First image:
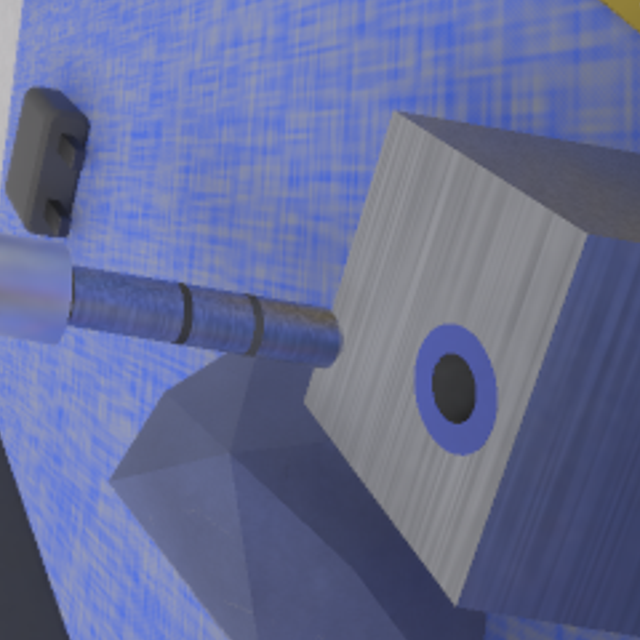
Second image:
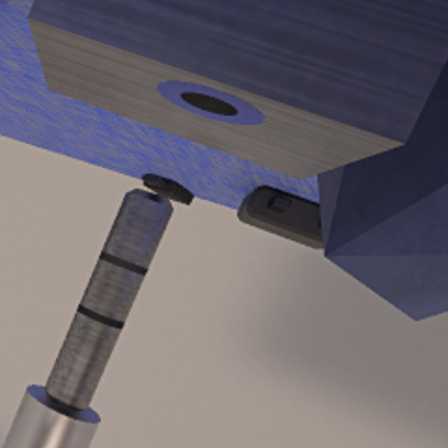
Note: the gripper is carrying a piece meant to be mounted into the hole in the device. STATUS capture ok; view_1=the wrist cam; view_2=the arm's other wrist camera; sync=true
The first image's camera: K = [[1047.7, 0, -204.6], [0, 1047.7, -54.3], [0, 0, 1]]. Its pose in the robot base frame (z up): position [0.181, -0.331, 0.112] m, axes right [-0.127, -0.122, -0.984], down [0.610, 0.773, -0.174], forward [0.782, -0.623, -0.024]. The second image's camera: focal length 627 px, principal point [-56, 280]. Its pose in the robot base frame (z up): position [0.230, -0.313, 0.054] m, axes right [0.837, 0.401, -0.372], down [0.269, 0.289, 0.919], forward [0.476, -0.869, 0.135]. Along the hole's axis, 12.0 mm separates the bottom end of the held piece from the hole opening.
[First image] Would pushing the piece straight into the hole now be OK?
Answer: Not yet. Shift the piece 3 mm down in the image and 2 mm closer to the camera. Then guide it straight in.
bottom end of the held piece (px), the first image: [332, 338]
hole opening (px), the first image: [453, 388]
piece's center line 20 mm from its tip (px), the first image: [149, 308]
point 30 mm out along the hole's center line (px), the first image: [175, 340]
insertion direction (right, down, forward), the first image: [0.98, 0.17, 0.02]
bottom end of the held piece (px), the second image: [152, 194]
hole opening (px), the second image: [209, 103]
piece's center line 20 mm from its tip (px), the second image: [92, 336]
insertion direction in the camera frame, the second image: [0.37, -0.92, -0.13]
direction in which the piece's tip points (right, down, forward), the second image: [0.35, -0.92, -0.15]
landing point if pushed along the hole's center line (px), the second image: [192, 105]
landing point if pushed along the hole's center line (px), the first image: [440, 357]
